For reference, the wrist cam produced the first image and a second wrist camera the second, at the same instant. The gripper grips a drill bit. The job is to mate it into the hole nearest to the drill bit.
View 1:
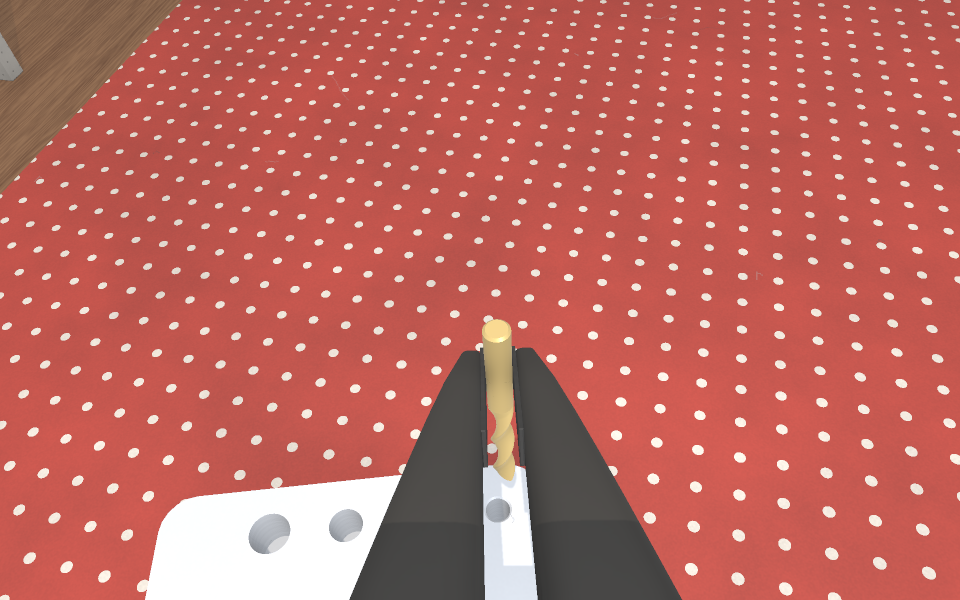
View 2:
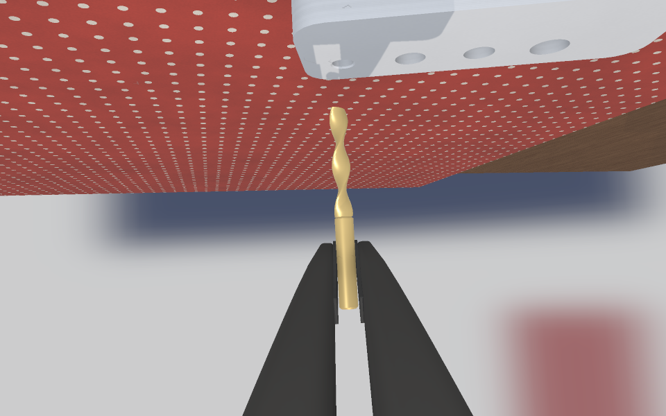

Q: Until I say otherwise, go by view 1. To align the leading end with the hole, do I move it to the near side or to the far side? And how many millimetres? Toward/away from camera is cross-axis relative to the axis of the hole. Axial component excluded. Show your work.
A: View 1: leading end at [504, 472], hole at [497, 509]
View 2: leading end at [337, 108], hole at [342, 64]
Let g be the gap along the axis, d the offset away from view 1's camera, and s the offset to the right in view 1
s ≈ 2.2 mm
In view 1 it looks 8.4 mm out along the axis: 0.4 g + 0.92 d - 0.01 s = 8.4
In view 2 it looks 12.5 mm out along the axis: 0.93 g + 0.36 d = 12.5
Solving: g = 11.9 mm, d = 4.0 mm
Answer: 4.0 mm to the near side
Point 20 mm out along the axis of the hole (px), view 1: [495, 473]
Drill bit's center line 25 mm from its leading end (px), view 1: [501, 421]
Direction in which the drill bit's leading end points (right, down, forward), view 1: [0.05, 0.64, 0.77]
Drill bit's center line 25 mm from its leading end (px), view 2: [342, 192]
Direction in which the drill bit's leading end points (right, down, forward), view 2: [-0.05, -0.99, 0.09]
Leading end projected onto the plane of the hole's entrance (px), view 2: [335, 69]
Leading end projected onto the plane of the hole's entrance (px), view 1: [505, 493]
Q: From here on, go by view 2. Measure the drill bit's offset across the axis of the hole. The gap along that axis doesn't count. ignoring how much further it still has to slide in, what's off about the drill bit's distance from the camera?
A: it's too far
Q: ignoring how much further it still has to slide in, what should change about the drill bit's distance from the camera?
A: make it closer
